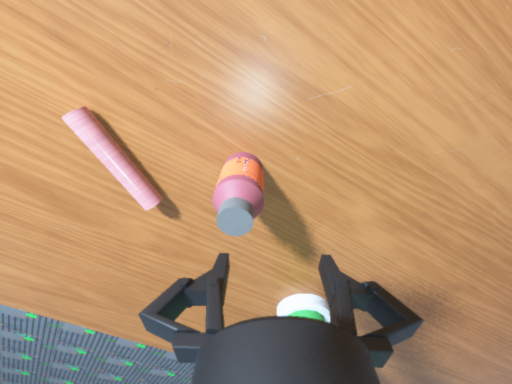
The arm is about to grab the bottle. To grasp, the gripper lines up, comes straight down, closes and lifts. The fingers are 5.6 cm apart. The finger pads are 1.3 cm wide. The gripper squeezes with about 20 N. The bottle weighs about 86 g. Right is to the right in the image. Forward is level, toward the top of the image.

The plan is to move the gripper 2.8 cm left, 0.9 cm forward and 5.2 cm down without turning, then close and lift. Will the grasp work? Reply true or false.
true

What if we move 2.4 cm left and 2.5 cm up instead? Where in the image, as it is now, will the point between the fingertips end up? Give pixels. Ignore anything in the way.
(230, 298)

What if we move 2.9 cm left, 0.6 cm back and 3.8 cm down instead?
(234, 228)

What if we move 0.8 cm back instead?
(273, 269)

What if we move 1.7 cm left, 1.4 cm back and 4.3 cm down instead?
(250, 231)

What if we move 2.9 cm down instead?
(272, 229)

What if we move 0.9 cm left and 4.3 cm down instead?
(259, 218)

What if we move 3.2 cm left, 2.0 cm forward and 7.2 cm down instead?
(233, 178)

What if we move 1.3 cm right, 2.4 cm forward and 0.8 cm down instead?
(297, 223)
